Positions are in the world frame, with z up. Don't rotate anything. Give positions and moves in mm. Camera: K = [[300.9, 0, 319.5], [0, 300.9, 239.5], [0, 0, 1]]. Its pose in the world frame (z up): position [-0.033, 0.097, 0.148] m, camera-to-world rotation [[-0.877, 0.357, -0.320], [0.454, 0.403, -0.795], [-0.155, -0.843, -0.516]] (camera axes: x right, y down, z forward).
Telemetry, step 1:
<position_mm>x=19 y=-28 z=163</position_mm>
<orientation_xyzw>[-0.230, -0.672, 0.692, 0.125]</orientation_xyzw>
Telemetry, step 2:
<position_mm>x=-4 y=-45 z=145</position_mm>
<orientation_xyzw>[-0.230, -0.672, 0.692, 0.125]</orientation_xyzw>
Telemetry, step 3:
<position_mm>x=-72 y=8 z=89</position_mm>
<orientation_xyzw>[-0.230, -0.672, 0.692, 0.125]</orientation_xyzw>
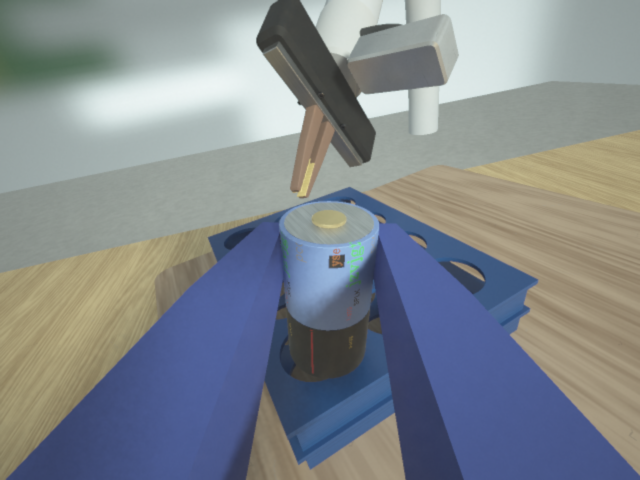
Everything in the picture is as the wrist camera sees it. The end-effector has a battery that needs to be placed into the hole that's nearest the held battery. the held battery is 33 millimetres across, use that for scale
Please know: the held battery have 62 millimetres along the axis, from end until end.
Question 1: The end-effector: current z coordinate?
89
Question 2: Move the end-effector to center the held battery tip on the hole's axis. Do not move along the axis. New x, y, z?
x=-68 y=3 z=89
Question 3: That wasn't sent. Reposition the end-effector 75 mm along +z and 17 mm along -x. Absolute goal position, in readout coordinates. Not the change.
x=-89 y=8 z=164
